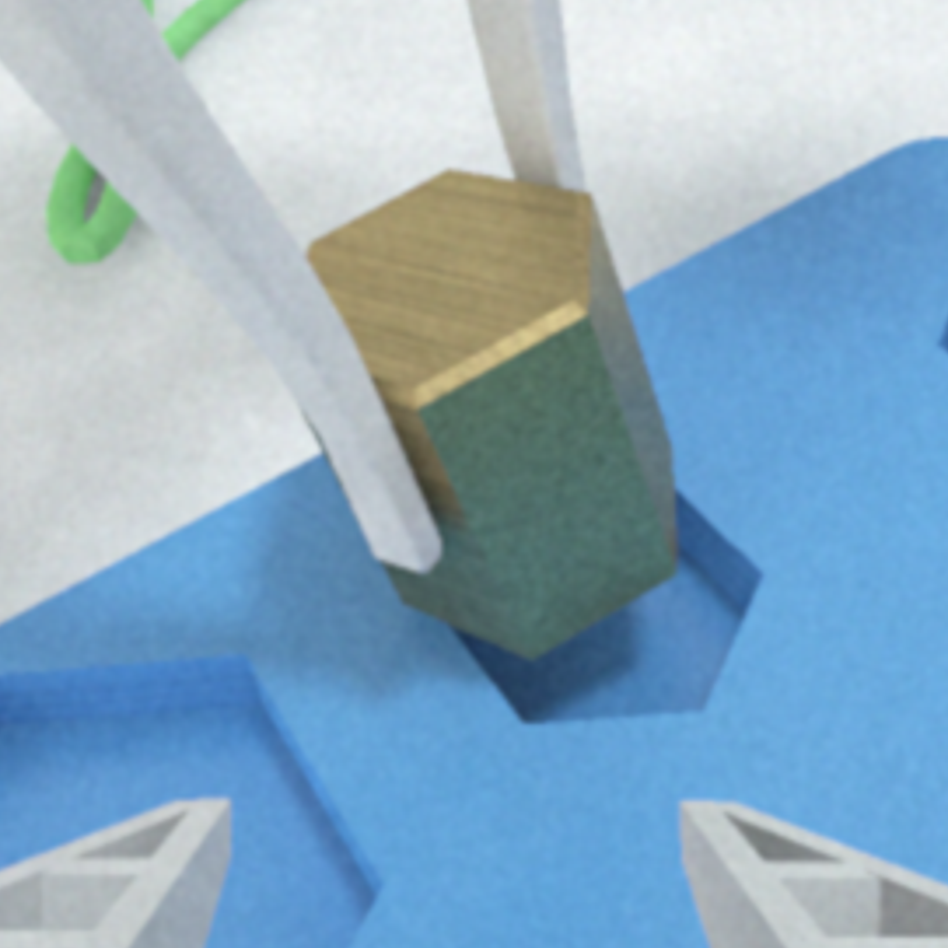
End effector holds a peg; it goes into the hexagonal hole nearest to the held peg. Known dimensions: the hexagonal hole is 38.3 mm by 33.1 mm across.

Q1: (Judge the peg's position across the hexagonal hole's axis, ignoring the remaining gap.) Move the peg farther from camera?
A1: No
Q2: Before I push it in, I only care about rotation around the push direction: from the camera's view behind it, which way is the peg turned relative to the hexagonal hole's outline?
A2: Counterclockwise
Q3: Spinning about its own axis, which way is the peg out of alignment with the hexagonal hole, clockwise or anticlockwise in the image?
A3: It's out anticlockwise.
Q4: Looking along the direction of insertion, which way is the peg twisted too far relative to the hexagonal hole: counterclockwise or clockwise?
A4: counterclockwise
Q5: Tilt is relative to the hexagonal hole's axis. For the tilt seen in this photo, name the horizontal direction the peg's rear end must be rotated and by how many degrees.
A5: Right, 11°
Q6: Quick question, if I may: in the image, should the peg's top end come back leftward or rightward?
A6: It should come back 11° rightward.
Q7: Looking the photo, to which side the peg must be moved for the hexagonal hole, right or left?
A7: Right
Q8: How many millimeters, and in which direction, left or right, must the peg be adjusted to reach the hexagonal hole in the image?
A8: 5.5 mm, right
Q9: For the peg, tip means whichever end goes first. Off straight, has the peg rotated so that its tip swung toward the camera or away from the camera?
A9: Toward the camera
